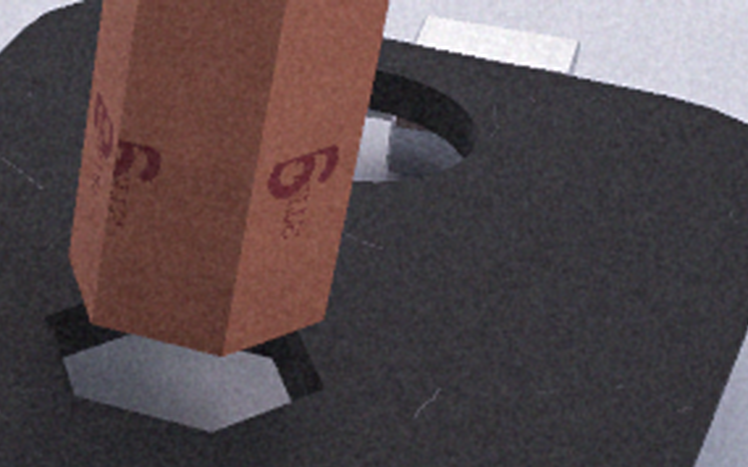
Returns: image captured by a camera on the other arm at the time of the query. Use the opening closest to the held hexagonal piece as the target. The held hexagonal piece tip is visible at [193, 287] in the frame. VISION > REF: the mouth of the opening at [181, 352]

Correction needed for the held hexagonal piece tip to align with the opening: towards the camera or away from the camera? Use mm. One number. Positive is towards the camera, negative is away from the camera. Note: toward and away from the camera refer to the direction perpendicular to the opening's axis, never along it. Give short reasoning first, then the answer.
Lower end at [193, 287], opening at [181, 352]
Gap along the axis ≈ 6.6 mm
Pushed straight in, it lands at [183, 351]
Its miss has a component of 1.0 px away from the camera
Scale that way ≈ 5.62 px/mm
Offset = 1.0 / 5.62 = 0.2 mm
Final answer: 0.2
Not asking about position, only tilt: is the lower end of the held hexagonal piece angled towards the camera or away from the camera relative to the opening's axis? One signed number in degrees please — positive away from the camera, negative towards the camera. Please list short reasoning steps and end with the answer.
Lower end at [193, 287]
20 mm back along its center line: [229, 79]
If it were straight, that would be at [228, 78]
The difference has a component of 0.3 px towards the camera
At about 5.14 px/mm, that's 0.3 / 5.14 = 0.1 mm
Its back end leans asin(0.1 / 20) = 0° that way
Final answer: 0
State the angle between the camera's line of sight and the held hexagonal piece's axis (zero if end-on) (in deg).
61
